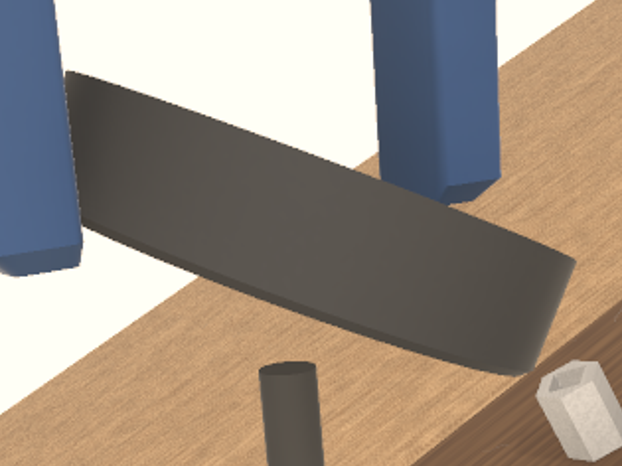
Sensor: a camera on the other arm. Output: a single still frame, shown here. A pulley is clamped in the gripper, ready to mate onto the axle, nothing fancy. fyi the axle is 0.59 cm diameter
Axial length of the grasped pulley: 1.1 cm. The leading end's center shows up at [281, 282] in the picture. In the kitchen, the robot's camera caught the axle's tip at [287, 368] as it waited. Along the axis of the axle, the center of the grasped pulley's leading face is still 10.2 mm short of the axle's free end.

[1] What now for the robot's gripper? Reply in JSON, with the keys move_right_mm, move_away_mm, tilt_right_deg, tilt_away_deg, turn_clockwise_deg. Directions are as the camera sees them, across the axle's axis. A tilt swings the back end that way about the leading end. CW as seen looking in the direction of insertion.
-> {"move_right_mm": -0.2, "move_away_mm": 8.5, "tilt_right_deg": -25, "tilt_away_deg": -5, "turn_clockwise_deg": 0}
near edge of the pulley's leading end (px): [295, 313]
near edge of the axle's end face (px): [287, 375]
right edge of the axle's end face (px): [316, 365]
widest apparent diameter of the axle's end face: 58 px
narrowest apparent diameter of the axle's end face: 14 px
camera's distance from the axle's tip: 11.9 cm
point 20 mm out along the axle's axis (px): [269, 168]
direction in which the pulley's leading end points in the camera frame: [-0.35, 0.93, 0.14]
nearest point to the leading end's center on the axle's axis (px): [278, 268]
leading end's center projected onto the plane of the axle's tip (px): [291, 389]
